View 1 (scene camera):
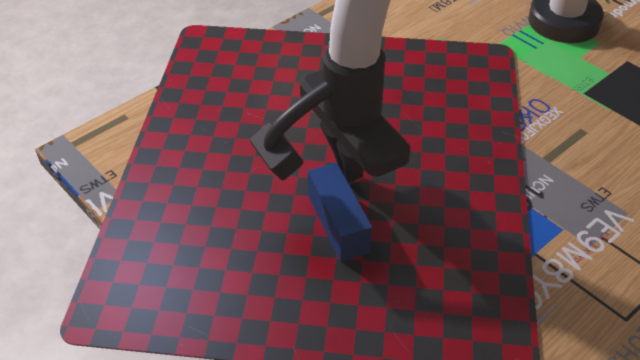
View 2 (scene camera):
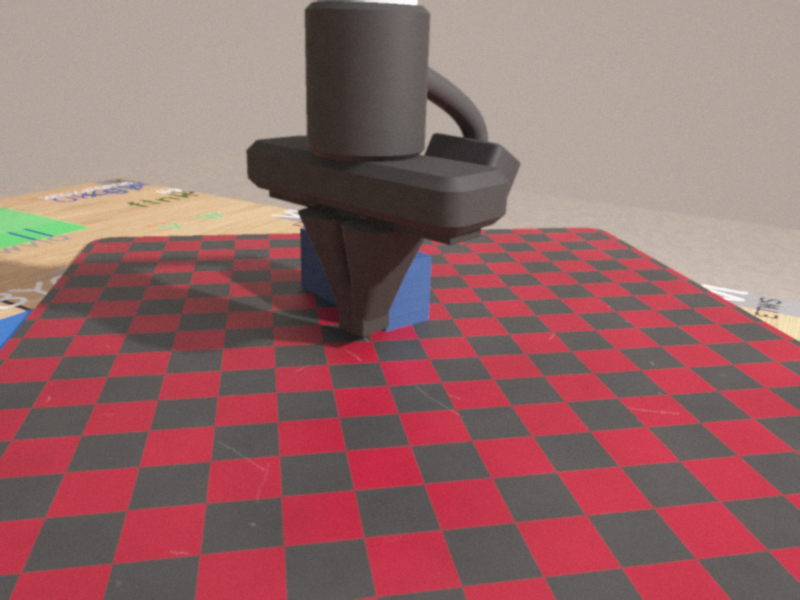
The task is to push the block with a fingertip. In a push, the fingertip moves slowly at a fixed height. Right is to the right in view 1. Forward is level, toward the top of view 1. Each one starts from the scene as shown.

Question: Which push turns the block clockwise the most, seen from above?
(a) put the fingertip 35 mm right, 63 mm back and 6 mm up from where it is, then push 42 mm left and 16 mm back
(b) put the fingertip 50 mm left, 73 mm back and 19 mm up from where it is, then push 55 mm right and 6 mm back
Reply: (a)
